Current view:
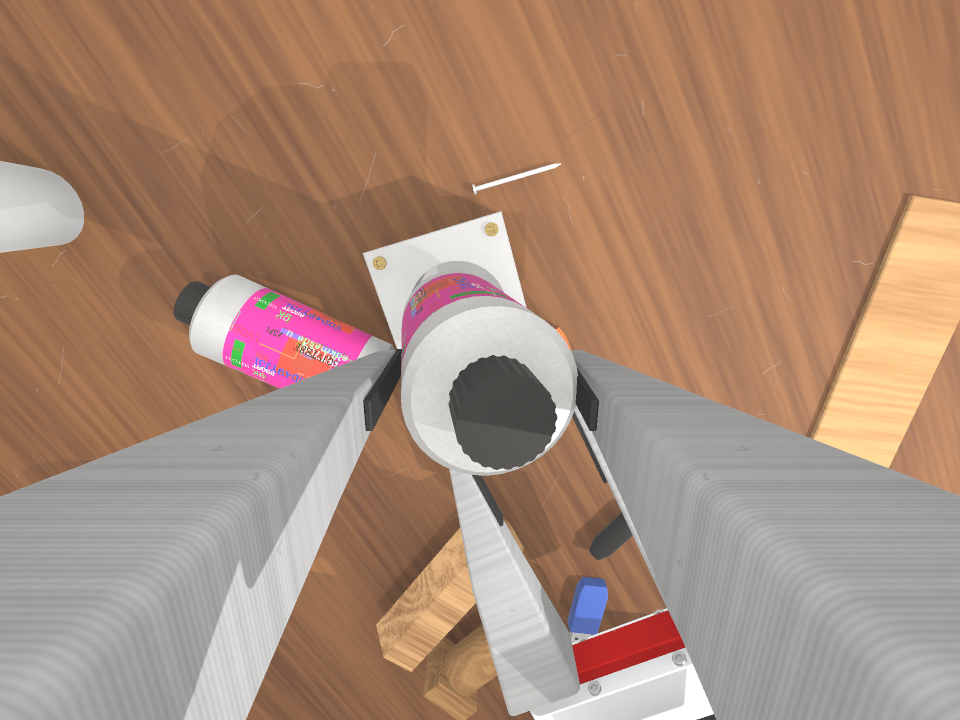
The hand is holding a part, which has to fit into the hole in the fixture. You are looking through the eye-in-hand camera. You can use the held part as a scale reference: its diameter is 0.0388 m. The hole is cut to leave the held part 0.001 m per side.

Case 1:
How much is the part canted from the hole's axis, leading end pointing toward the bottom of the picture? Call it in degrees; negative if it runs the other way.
0

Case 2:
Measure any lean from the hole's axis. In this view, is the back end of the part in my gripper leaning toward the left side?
No

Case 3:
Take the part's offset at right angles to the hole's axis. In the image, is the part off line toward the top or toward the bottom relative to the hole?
Toward the bottom

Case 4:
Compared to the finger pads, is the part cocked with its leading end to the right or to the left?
Left
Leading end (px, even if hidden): x=454, y=322
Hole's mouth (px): x=458, y=311
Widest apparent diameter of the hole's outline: 99 px
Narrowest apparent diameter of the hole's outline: 96 px
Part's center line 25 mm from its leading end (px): x=462, y=338
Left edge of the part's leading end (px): x=407, y=323
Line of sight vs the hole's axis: 11°
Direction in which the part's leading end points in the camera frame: [-0.17, -0.29, 0.94]
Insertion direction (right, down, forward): [0.00, -0.30, 0.95]

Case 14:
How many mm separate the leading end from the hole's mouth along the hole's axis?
Unclear when looking along the axis: roughly 14 to 33 mm. A side view would settle it.
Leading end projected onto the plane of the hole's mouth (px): x=456, y=313
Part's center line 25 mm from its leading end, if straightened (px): x=449, y=338
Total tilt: 10°
